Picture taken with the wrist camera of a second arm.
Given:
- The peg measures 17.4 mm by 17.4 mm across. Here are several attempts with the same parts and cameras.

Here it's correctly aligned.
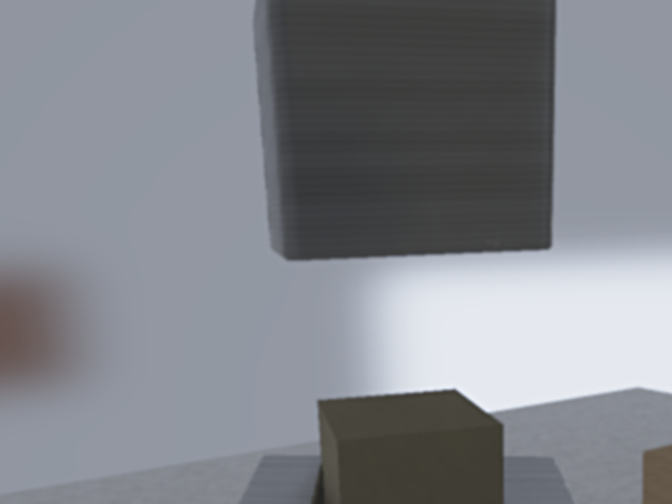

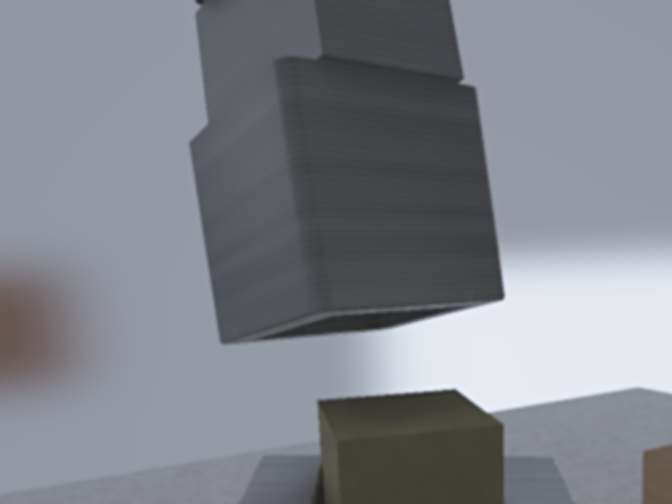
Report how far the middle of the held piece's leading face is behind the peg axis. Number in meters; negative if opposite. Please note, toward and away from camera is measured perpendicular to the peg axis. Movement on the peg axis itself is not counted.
0.0066

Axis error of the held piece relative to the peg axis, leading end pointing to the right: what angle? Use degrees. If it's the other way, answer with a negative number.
6

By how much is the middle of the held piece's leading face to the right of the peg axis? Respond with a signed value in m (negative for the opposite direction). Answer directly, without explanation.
-0.0045

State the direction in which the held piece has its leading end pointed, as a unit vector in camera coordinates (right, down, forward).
[0.14, 0.99, 0.04]

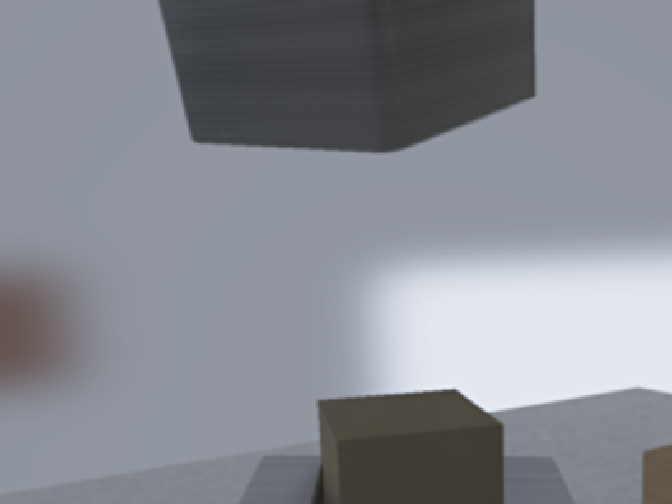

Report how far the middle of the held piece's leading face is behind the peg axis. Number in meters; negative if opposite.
-0.0019

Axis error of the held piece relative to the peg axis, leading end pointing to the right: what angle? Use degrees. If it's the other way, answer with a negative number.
5

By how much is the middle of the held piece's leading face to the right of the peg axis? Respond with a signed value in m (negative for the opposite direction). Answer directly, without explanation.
-0.0025

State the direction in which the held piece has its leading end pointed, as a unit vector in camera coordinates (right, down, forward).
[0.09, 0.86, 0.51]

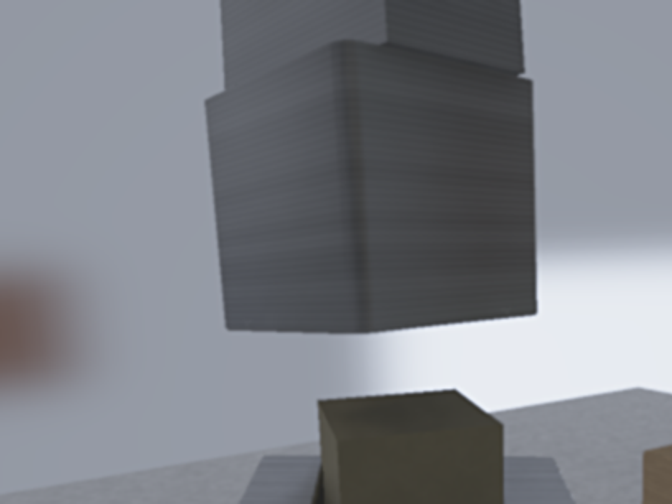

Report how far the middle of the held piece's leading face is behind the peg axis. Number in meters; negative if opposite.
0.0009

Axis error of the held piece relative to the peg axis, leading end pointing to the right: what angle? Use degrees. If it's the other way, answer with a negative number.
1

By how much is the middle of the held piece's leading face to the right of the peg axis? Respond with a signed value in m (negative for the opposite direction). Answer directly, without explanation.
-0.0022

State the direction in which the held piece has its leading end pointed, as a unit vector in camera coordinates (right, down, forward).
[0.05, 0.98, 0.17]

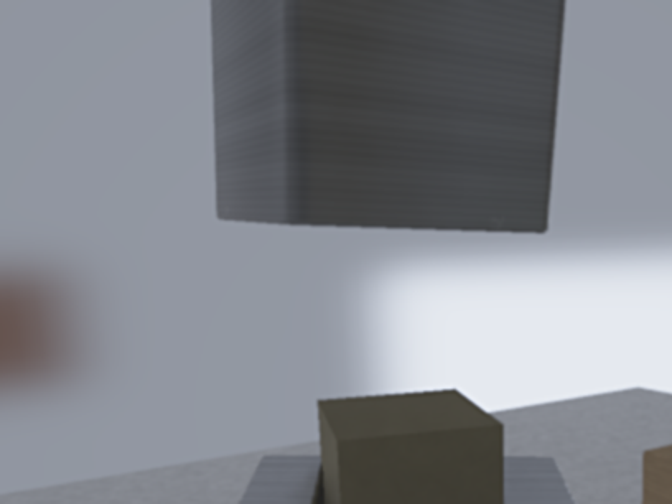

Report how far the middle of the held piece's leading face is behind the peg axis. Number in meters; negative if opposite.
-0.0049

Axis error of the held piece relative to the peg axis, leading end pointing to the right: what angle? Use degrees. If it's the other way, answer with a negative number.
-4

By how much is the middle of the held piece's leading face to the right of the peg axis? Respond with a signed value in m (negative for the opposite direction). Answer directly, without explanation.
-0.0025

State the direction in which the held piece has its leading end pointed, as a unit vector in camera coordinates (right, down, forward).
[-0.04, 0.97, 0.24]

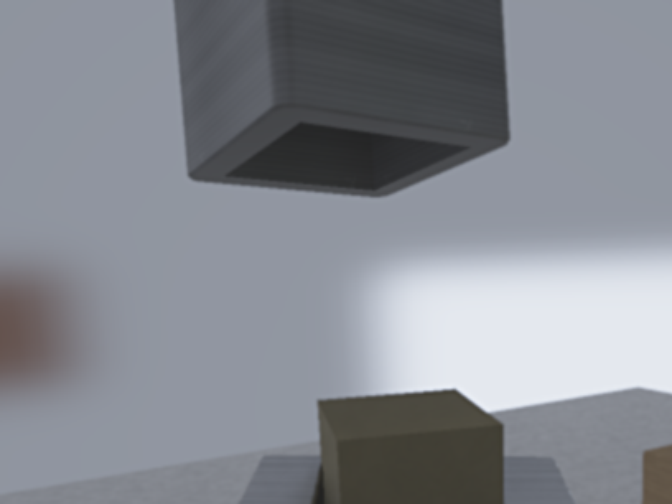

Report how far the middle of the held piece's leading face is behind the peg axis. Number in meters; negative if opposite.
0.0007

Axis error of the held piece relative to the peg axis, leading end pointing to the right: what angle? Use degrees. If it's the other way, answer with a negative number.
1

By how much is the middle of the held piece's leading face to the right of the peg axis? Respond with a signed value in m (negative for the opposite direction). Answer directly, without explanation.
-0.0052

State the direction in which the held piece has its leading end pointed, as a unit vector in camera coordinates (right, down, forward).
[0.06, 1.00, 0.05]

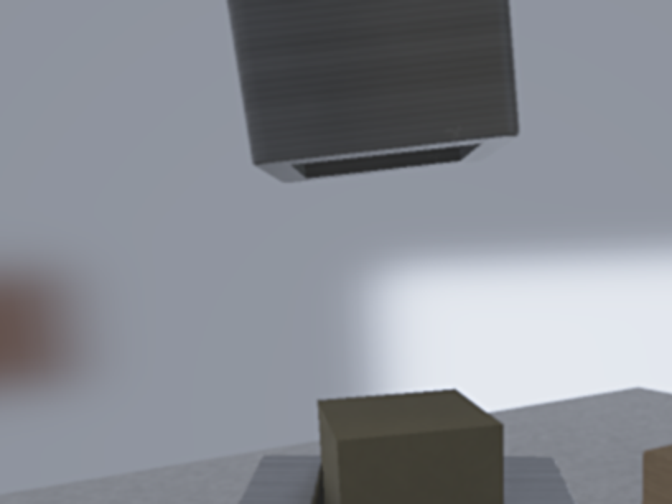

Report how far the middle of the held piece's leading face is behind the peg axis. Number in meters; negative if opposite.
0.0046

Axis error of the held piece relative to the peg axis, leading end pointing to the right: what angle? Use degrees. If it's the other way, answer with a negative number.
5

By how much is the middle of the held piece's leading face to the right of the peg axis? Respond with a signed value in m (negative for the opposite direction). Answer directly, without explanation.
-0.0010

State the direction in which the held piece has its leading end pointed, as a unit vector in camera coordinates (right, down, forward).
[0.11, 0.97, 0.23]

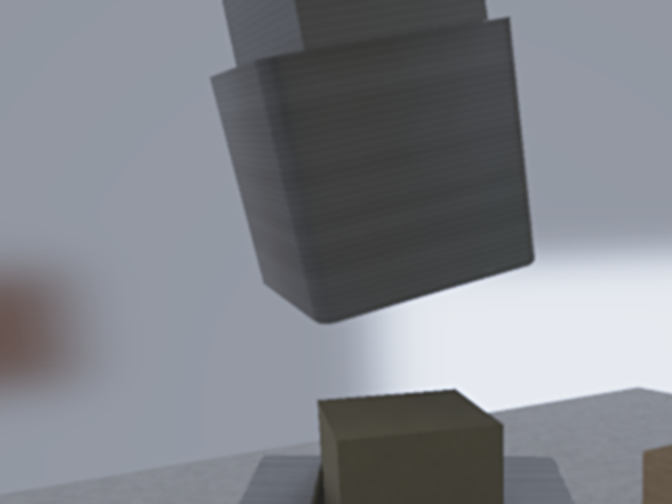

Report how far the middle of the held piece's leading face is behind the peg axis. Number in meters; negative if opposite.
0.0076

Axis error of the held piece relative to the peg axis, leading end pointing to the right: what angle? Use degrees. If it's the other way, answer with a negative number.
8

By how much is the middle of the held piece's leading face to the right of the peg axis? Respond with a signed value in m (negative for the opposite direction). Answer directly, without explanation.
-0.0009

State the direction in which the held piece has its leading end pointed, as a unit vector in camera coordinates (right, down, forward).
[0.17, 0.90, 0.41]
